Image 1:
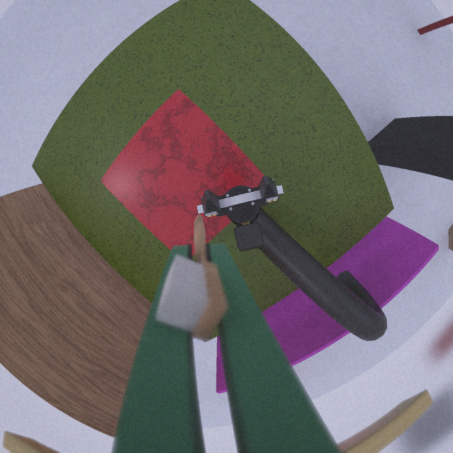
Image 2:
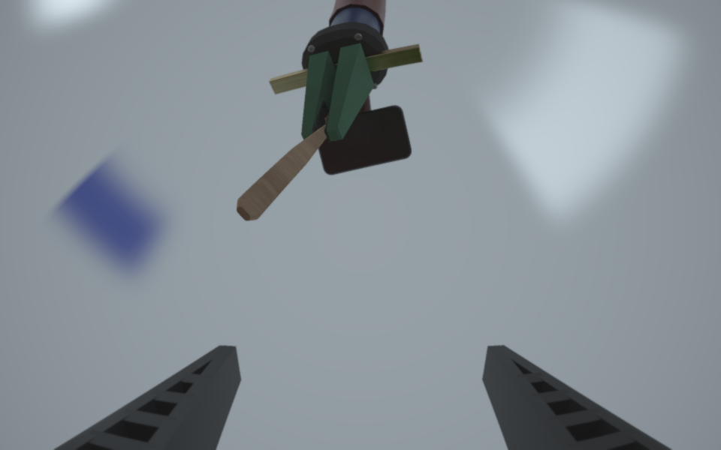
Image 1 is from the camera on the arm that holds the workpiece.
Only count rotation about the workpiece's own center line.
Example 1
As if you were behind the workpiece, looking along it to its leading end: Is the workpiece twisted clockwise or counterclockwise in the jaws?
Clockwise
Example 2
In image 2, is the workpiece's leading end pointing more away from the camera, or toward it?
Toward
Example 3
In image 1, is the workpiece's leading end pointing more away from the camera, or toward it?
Away
